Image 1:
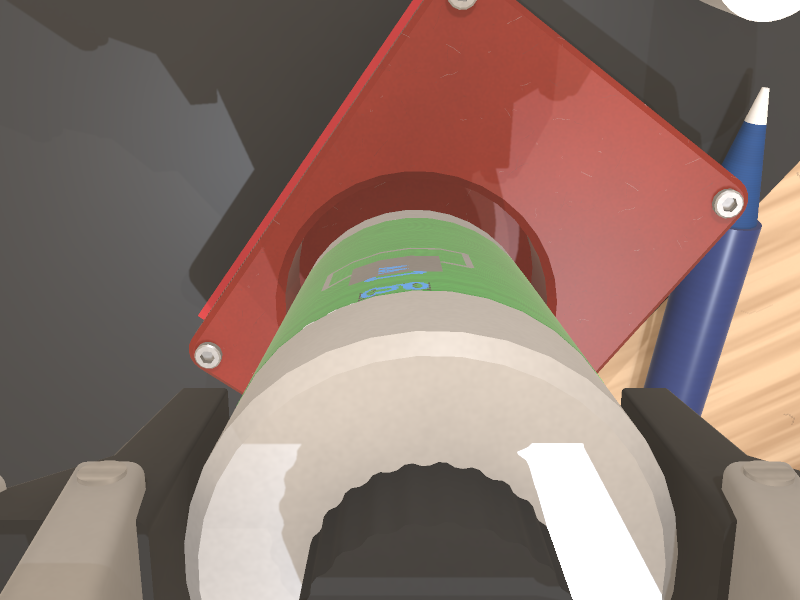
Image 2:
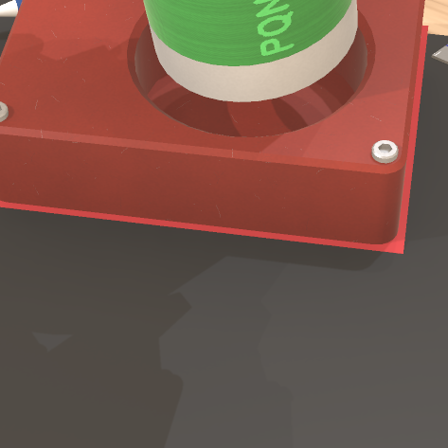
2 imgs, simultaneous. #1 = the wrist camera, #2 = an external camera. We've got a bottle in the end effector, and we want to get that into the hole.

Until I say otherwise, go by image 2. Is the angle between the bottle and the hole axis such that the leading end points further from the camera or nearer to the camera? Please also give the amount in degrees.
Further, 2.4°
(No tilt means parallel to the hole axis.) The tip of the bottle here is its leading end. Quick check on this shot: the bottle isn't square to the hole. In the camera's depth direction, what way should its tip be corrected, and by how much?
Toward the camera, 2.4°
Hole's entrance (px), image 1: [415, 310]
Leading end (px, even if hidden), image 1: [414, 325]
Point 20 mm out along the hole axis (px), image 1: [416, 345]
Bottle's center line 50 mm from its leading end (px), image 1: [420, 405]
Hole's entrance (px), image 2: [249, 48]
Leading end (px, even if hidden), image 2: [255, 32]
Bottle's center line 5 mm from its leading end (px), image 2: [253, 18]
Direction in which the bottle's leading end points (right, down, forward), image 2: [0.20, 0.61, 0.76]
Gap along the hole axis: 5 mm
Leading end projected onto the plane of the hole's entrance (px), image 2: [255, 47]
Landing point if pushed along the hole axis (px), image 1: [414, 316]
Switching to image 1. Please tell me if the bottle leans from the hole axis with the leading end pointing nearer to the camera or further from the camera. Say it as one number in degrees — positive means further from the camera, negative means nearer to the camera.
6.9
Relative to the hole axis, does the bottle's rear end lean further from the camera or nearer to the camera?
Nearer
